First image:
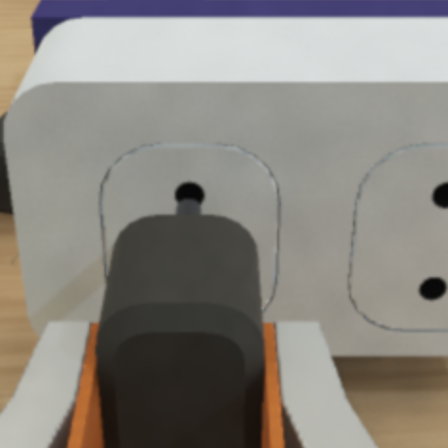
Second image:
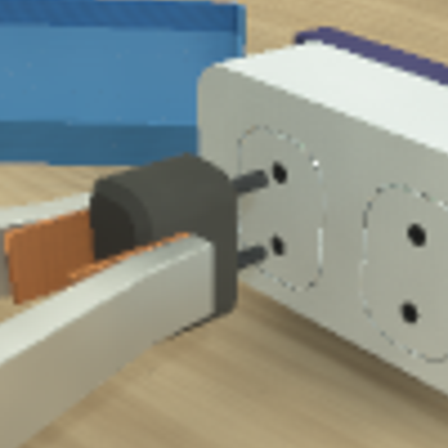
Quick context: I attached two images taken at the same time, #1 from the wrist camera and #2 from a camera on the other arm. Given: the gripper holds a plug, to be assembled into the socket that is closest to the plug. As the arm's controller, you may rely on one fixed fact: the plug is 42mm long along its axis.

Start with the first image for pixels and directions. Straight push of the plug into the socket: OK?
Yes. It's lined up and straight, so push it straight in.

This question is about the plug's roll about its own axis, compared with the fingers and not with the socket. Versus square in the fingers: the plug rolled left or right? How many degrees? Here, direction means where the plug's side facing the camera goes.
0 deg
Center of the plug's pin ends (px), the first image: (189, 258)
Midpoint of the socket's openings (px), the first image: (190, 243)
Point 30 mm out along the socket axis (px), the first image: (185, 349)
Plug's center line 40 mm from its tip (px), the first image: (181, 418)
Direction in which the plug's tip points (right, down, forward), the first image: [0.00, -0.53, 0.85]
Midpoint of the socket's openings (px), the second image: (278, 210)
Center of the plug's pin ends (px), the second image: (263, 215)
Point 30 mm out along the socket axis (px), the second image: (179, 245)
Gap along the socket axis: 4.9 mm
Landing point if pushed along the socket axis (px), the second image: (278, 210)
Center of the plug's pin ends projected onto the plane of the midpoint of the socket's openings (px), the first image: (190, 243)

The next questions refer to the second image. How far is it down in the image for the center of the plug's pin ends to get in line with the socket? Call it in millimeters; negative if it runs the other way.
0.0
